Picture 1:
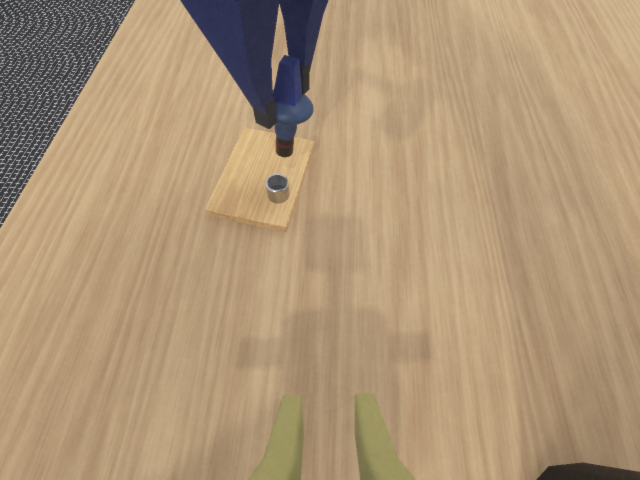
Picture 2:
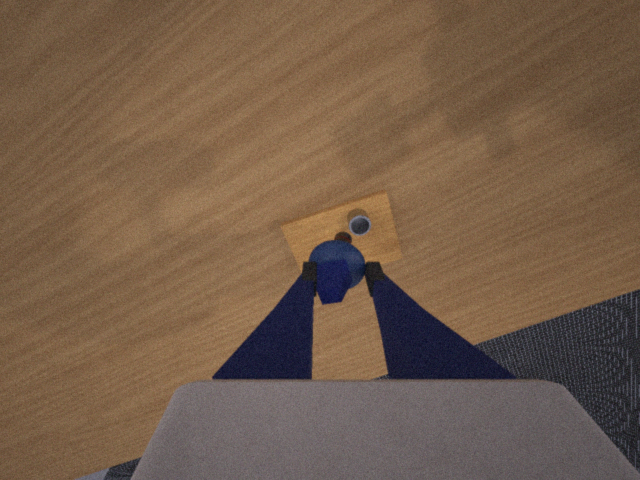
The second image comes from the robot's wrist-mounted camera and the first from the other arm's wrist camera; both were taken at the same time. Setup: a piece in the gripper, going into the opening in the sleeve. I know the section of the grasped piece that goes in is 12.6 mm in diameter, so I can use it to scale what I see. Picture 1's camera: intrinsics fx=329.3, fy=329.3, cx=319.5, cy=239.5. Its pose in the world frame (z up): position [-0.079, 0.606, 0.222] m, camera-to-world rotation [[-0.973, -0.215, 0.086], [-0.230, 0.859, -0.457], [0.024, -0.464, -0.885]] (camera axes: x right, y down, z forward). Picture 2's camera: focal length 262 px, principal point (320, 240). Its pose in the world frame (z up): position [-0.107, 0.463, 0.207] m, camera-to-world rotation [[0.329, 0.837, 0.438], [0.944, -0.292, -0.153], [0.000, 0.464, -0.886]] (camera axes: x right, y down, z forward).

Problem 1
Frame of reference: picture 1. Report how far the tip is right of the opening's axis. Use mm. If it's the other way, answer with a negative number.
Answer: 8
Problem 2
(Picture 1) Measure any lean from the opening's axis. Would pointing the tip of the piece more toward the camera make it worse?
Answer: Yes
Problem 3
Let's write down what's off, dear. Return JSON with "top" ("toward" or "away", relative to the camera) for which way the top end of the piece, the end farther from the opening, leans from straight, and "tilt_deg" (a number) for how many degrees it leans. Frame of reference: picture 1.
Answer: {"top": "away", "tilt_deg": 8}
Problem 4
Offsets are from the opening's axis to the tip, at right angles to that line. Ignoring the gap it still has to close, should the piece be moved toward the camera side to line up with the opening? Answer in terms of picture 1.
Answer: Yes
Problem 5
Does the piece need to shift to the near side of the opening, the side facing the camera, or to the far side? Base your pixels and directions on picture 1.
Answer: near
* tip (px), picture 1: (284, 151)
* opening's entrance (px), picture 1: (276, 182)
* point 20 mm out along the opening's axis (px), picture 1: (274, 164)
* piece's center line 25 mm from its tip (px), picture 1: (285, 121)
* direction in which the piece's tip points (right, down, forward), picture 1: [-0.13, 0.59, 0.80]
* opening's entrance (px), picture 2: (360, 226)
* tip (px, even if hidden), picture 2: (343, 239)
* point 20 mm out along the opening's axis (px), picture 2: (363, 238)
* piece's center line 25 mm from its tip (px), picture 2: (338, 257)
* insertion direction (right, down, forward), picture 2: [0.00, -0.46, 0.89]
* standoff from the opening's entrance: 19 mm
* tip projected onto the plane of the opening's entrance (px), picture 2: (341, 228)
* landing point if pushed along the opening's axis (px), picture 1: (286, 168)
